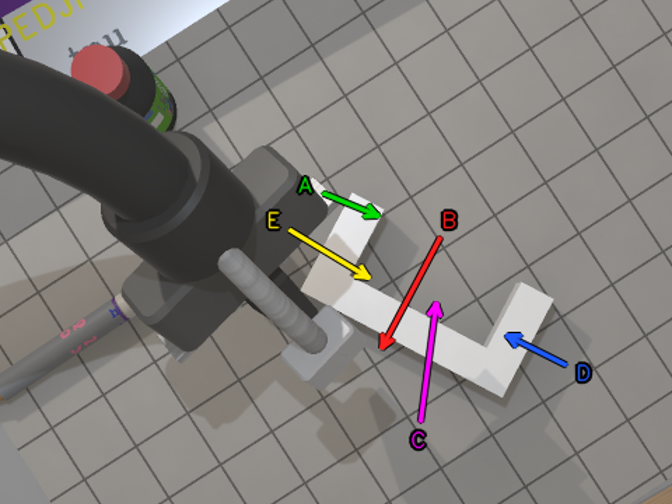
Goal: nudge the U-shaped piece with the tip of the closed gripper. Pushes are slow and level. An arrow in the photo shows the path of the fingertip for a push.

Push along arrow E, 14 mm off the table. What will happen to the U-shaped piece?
It slides along with almost no turn.
